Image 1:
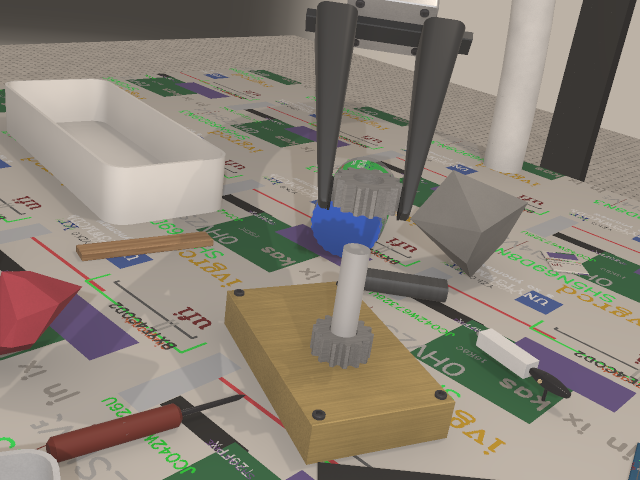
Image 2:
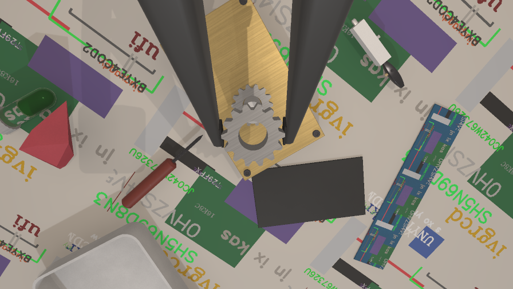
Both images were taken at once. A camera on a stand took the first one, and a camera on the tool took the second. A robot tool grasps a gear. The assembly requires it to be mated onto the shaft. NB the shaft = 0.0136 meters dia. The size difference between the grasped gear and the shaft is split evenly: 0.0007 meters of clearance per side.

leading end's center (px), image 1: (364, 205)
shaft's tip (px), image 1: (357, 249)
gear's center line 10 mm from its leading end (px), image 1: (367, 185)
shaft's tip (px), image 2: (252, 112)
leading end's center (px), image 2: (252, 131)
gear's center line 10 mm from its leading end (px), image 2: (253, 134)
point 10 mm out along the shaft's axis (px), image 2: (252, 114)
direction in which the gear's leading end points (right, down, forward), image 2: [-0.02, -0.22, 0.97]
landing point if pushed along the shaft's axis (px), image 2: (252, 124)
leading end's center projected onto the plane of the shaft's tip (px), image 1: (355, 254)
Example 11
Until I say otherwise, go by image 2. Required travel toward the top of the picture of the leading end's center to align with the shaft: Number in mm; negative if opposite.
7.1
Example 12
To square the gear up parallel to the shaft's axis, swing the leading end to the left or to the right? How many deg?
0°
